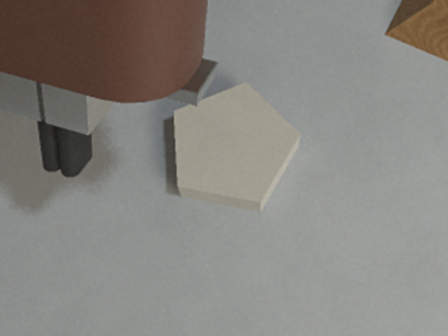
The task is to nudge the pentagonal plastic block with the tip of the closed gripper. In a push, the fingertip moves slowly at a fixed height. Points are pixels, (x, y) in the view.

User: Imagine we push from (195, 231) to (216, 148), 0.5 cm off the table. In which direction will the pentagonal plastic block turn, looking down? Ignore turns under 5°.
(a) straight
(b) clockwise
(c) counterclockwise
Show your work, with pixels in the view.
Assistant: In the view, it goes mostly up.
The center of mass is at (232, 147).
The push's line passes left of the center of mass.
Pushing up, left of the center of mass, turns it clockwise.
Answer: b
